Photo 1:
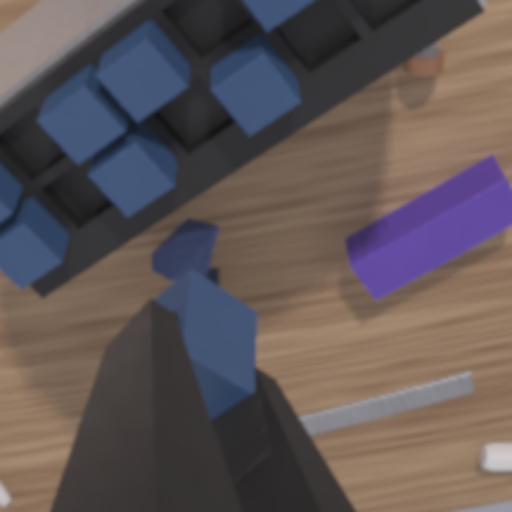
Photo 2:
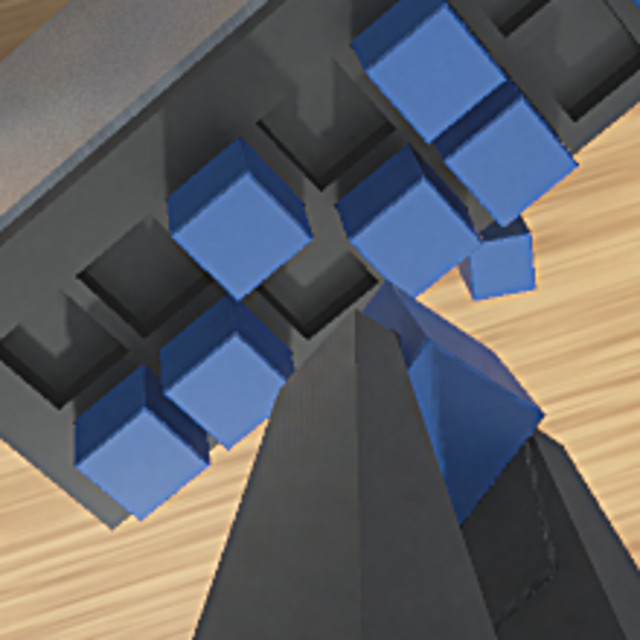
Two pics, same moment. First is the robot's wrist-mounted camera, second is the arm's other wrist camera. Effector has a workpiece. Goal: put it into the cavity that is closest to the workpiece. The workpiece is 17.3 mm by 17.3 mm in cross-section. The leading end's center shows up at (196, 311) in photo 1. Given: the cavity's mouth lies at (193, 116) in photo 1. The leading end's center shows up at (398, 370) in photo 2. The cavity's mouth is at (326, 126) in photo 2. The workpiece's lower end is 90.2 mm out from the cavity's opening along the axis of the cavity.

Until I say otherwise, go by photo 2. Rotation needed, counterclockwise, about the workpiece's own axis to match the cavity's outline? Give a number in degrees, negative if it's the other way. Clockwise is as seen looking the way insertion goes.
-12.1
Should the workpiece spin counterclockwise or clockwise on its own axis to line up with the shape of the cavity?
Clockwise
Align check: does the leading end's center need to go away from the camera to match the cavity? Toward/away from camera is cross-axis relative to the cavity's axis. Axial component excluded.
Yes
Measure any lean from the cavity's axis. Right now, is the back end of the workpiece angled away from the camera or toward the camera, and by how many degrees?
Toward the camera, 6.7 degrees
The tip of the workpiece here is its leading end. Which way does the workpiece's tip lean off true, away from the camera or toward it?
Away
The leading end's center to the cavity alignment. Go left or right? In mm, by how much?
Right, 2.4 mm
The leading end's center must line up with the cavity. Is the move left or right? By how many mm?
Right, 2.4 mm
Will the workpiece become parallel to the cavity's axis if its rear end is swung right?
No
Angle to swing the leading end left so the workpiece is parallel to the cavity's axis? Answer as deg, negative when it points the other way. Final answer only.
-5.2
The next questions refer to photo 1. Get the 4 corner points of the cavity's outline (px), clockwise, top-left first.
(149, 110), (199, 75), (237, 121), (187, 154)
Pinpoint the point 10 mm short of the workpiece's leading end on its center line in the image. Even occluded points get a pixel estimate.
(193, 348)
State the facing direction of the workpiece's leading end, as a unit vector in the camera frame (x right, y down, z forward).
[0.08, -0.68, 0.73]
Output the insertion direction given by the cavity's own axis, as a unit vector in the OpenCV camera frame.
[0.03, -0.57, 0.82]
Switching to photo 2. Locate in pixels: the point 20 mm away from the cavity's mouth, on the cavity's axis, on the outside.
(342, 167)
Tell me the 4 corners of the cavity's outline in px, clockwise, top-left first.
(255, 123), (332, 57), (396, 129), (321, 192)
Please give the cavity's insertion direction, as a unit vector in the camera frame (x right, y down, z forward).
[-0.18, -0.42, 0.89]
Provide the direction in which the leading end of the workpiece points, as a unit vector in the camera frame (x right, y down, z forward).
[-0.23, -0.29, 0.93]
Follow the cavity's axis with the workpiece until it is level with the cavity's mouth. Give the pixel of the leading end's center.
(310, 122)
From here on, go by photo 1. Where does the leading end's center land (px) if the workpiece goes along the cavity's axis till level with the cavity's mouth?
(203, 118)
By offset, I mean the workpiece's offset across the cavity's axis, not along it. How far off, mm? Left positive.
-2.8 mm
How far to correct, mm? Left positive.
2.8 mm
